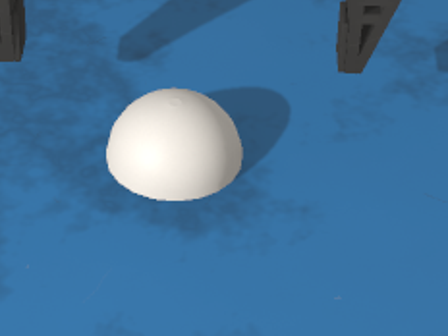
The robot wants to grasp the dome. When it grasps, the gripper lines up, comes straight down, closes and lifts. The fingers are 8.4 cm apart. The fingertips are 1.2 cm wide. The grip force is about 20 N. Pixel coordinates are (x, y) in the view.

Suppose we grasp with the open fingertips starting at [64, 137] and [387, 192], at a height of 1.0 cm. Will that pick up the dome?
No.
